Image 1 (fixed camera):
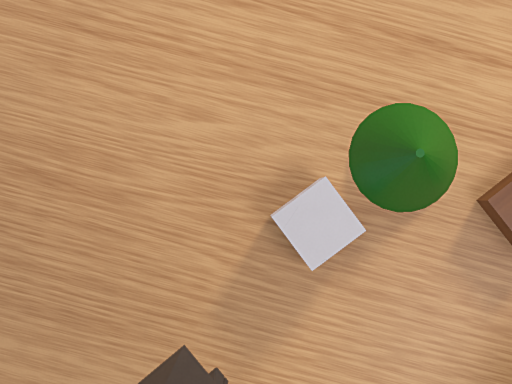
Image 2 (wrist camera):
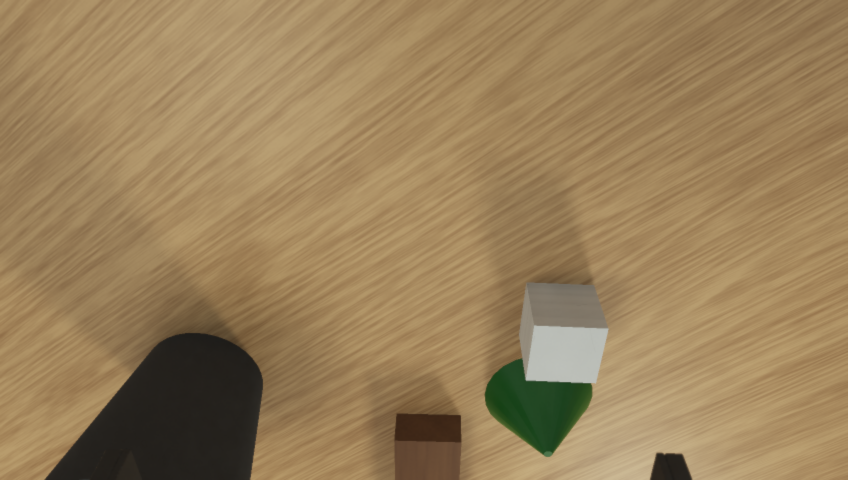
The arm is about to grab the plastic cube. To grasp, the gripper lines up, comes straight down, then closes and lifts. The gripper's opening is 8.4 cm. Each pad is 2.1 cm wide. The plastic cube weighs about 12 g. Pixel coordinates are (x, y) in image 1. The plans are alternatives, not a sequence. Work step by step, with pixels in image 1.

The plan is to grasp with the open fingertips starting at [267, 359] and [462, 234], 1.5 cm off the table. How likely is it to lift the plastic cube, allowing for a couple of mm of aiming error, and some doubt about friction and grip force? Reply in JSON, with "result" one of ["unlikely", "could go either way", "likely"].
Way in: clear.
Between the pads: nothing. They close 0.9 cm to the side of it.
Answer: {"result": "unlikely"}

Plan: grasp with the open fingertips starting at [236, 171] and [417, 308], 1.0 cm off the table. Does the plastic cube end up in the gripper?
Way in: clear.
The fingers overlap it by 1.4 cm from their tips.
Width at the pads: 2.6 cm
Once gripped, the pads press on it head-on.
Weight: about 12 g
Center of mass: [316, 222], 0.3 cm horizontally from the middle of where it's gripped
The pads can hold that.
Answer: Yes.

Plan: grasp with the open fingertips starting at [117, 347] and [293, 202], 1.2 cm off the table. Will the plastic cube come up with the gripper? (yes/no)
Way in: a finger hits the plastic cube at [314, 224].
Answer: no

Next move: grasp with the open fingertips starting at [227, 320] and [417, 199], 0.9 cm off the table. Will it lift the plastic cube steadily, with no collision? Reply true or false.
Way in: a finger hits the cone at [420, 168].
Answer: false
